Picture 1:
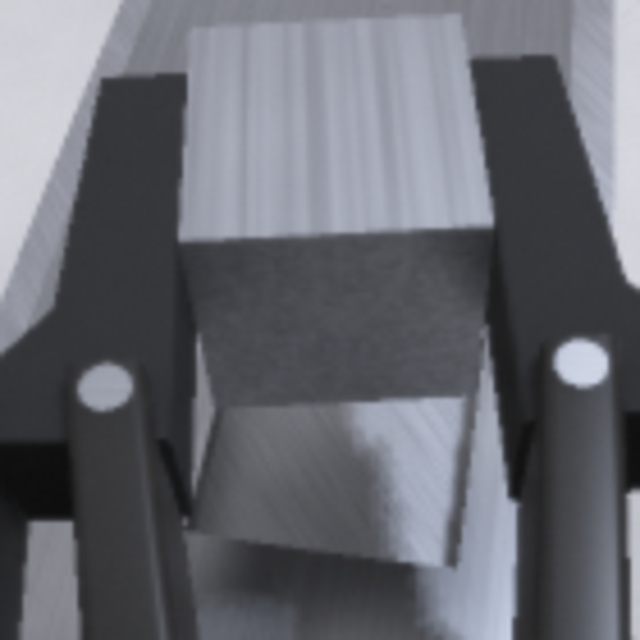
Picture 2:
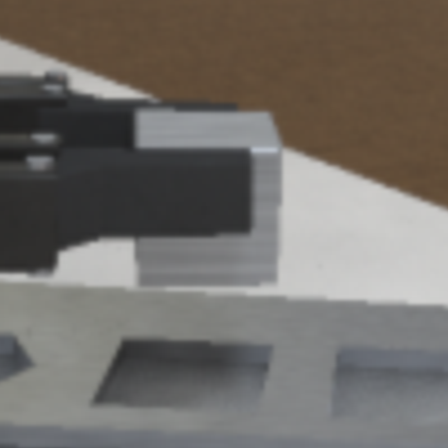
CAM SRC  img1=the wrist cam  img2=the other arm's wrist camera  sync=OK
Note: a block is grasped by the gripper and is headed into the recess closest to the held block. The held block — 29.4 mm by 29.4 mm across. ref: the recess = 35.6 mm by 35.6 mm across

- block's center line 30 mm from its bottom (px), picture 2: (207, 132)
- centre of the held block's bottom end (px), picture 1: (339, 296)
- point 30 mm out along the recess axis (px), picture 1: (334, 306)
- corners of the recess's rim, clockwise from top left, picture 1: (239, 310), (484, 338), (457, 568), (184, 530)
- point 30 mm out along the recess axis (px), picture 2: (190, 250)
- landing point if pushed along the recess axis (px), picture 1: (345, 412)
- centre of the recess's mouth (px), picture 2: (187, 373)
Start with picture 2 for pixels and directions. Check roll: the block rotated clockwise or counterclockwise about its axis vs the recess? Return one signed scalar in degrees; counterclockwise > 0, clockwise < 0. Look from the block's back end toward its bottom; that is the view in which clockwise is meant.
11
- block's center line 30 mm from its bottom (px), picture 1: (331, 123)
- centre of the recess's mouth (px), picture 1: (341, 432)
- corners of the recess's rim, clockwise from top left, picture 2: (123, 337), (274, 344), (257, 412), (89, 404)
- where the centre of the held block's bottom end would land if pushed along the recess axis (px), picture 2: (201, 373)
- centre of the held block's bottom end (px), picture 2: (204, 261)
